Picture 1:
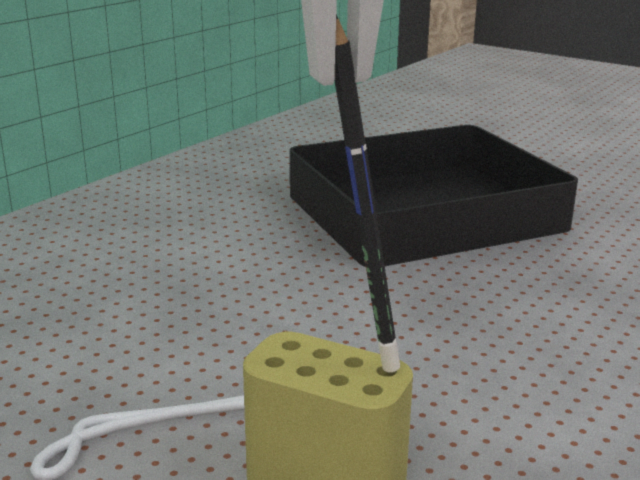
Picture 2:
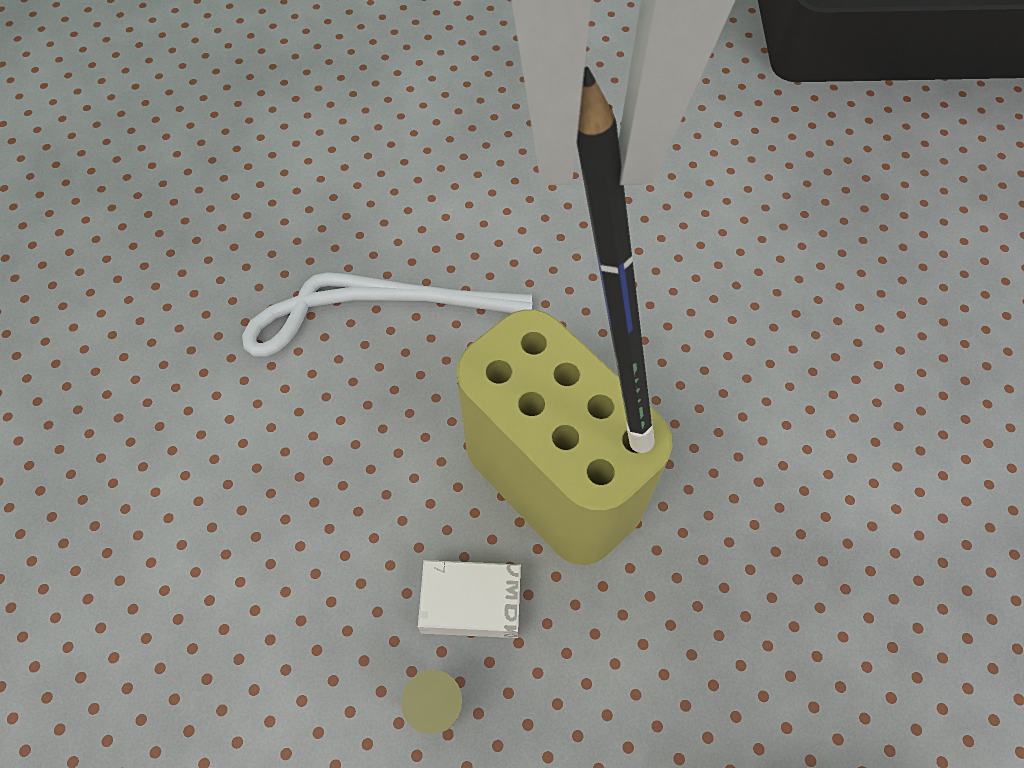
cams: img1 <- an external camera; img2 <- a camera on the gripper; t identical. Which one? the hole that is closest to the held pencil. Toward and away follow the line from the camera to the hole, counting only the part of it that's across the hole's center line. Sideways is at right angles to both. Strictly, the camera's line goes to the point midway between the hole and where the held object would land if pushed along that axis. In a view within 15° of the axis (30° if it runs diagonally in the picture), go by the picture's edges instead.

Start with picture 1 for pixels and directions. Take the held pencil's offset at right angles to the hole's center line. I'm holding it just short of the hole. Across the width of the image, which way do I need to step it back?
To the left.

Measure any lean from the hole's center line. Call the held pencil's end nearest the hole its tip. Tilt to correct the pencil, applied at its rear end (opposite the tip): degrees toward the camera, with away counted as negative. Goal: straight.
-4°

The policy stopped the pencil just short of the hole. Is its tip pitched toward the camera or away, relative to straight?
Its tip is pitched away from the camera.

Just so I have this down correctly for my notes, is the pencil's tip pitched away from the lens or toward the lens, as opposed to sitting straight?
Away

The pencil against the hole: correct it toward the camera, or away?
away

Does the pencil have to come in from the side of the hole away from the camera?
No

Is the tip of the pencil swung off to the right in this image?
Yes.

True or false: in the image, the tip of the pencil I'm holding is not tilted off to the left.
True
